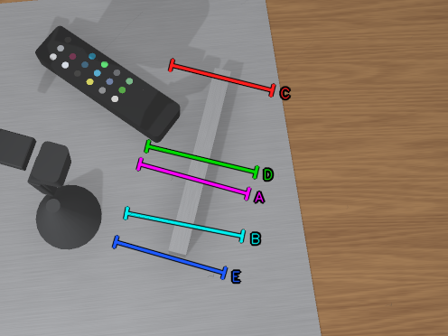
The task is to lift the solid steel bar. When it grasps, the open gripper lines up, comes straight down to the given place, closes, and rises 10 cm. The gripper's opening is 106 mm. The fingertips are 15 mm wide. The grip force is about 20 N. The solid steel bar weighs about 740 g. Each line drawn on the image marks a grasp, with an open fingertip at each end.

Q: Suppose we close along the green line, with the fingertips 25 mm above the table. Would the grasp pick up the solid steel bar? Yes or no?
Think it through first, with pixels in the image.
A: Open fingertips: (147, 146) and (255, 172)
Way in: clear.
The fingers overlap it by 7 mm from their tips.
Width at the pads: 16 mm
Once gripped, the pads press on it head-on.
Weight: about 740 g
Center of mass: (200, 161), 1 mm horizontally from the middle of where it's gripped
The pads can hold that.
Answer: Yes
